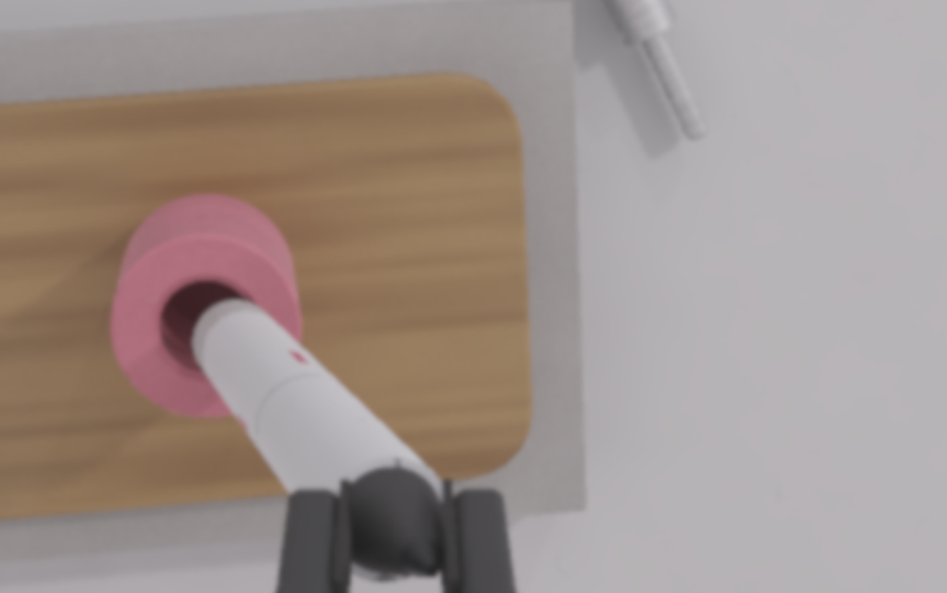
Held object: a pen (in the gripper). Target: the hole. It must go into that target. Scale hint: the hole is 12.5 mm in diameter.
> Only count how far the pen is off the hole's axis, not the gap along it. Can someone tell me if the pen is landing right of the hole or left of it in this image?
It's landing right of it.
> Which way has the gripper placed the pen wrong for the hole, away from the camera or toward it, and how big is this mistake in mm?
Away from the camera, 1.3 mm.
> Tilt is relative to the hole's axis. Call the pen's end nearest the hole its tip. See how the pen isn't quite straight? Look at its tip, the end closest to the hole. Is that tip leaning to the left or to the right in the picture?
Left
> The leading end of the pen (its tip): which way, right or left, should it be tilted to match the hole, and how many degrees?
Right, 8°
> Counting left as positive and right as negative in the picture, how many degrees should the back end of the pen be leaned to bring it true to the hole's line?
8°
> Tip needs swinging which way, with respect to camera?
Toward the camera.
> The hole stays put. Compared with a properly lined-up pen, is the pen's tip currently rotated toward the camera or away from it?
The tip is rotated 6° away from the camera.
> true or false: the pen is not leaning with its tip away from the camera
false
